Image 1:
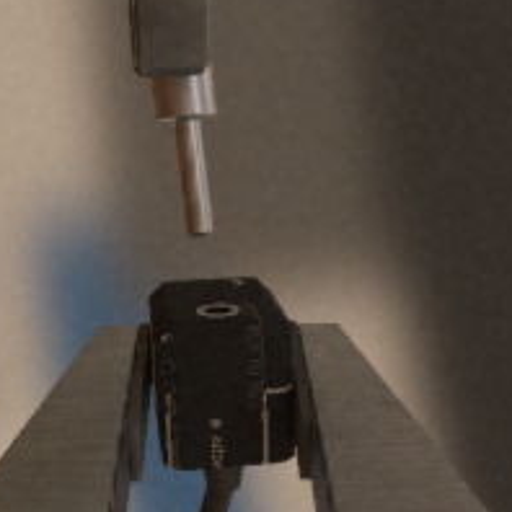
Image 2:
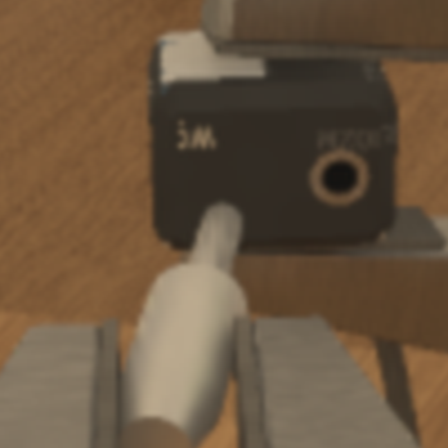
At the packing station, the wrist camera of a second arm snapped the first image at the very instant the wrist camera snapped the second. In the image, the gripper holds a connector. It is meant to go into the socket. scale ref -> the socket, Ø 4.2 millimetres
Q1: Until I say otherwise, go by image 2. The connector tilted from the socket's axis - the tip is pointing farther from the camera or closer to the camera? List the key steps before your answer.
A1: Tip at [223, 219]
30 mm back along its center line: [177, 375]
If it were straight, that would be at [237, 354]
The difference has a component of 12.8 px farther from the camera
At about 10.13 px/mm, that's 12.8 / 10.13 = 1.3 mm
Its back end leans asin(1.3 / 30) = 2° that way, so its tip points closer to the camera
So: Closer

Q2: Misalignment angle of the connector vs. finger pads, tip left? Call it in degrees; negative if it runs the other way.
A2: -10

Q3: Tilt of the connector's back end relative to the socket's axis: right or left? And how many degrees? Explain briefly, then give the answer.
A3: Tip at [223, 219]
30 mm back along its center line: [177, 375]
If it were straight, that would be at [237, 354]
The difference has a component of 64.0 px left
At about 11.47 px/mm, that's 64.0 / 11.47 = 5.6 mm
Its back end leans asin(5.6 / 30) = 11° that way, so its tip points right
So: Left, 11 deg
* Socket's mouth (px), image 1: [217, 310]
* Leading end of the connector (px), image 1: [200, 236]
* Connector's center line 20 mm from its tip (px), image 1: [184, 104]
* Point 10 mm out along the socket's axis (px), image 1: [215, 241]
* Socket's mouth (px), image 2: [339, 177]
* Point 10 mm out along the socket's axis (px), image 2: [349, 214]
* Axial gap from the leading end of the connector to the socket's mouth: 8.1 mm
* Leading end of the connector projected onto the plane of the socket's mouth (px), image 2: [220, 189]
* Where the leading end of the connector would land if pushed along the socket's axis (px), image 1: [202, 288]

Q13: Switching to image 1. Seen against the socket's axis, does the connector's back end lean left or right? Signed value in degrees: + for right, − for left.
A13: -5

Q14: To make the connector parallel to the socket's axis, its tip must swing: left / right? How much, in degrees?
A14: Left, 5 deg
